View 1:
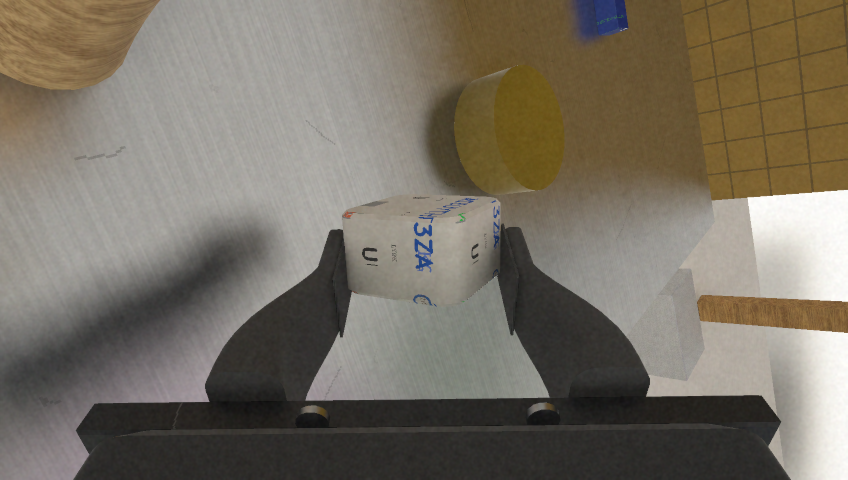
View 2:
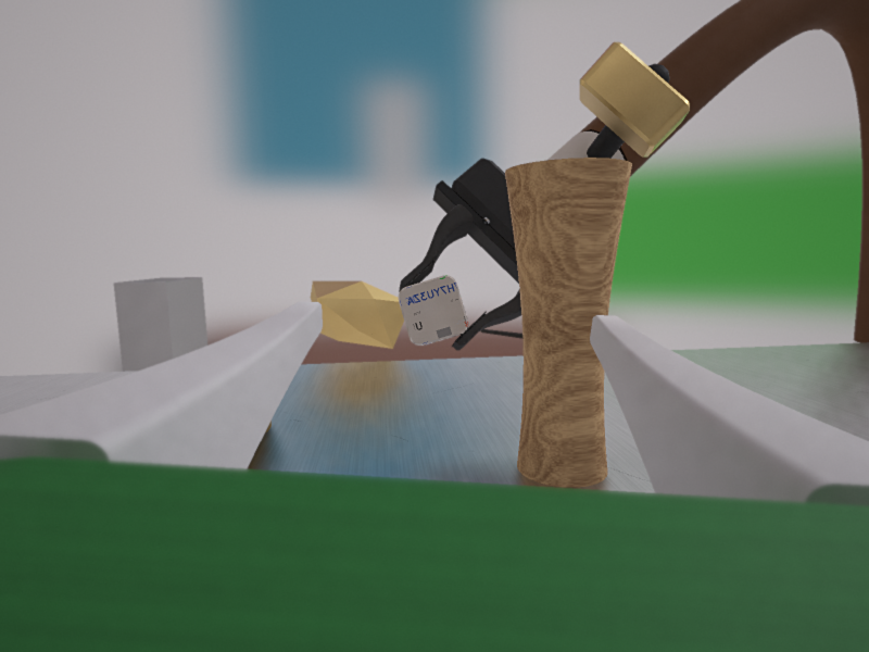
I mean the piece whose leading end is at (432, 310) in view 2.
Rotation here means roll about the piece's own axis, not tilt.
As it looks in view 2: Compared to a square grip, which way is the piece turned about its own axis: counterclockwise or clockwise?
Clockwise
